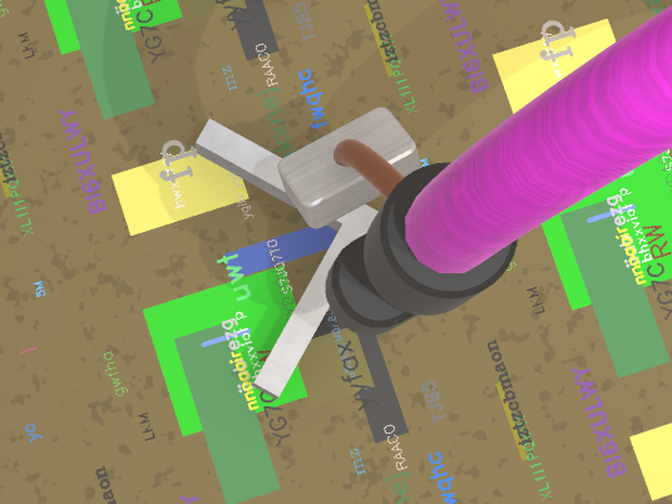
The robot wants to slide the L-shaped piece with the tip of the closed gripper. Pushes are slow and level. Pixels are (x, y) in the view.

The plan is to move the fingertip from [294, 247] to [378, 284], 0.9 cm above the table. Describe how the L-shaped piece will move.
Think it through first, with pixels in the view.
In the view, it goes mostly right.
The center of mass is at [297, 244].
The push's line passes through the center of mass.
Pushing right, through the center of mass, slides it with almost no turn.
Answer: It slides along with almost no turn.
